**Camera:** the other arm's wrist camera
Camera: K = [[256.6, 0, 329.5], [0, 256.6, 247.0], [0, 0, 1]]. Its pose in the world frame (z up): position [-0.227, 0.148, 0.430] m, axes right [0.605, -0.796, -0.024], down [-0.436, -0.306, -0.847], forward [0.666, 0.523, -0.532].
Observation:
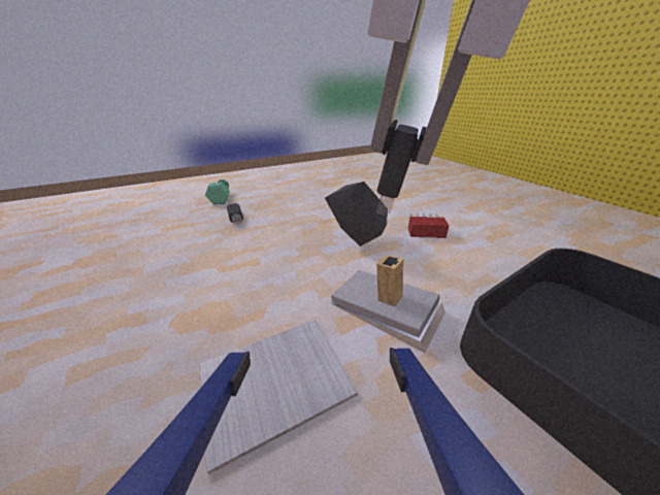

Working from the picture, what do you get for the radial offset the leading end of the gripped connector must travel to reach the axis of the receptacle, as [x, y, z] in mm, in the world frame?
[-5.7, -8.1, 1.0]

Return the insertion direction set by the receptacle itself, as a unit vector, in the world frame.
[0.00, -0.12, -0.99]

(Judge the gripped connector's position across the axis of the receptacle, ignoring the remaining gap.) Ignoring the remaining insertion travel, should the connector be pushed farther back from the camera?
No.

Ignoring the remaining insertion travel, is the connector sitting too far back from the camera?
Yes.

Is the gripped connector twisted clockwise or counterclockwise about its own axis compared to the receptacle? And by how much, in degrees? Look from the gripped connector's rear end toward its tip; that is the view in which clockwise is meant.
Unclear from this view: probably between 10° counterclockwise and 39° counterclockwise. A closer look or another angle would help.

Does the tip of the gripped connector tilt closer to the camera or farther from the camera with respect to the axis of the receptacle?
Farther

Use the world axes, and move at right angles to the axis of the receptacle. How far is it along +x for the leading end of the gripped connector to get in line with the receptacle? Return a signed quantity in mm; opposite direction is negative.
-6

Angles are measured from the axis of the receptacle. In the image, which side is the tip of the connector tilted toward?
Left

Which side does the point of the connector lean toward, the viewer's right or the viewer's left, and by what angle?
The viewer's left, 16°

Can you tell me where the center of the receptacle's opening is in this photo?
[390, 261]

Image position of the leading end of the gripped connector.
[382, 210]

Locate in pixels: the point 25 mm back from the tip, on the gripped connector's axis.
[392, 176]

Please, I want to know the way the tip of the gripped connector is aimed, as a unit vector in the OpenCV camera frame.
[-0.13, 0.74, 0.66]

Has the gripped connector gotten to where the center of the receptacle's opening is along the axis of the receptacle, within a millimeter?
No

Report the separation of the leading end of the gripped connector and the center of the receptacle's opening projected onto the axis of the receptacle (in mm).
36

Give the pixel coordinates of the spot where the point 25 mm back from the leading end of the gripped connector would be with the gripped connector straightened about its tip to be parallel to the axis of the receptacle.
[381, 173]
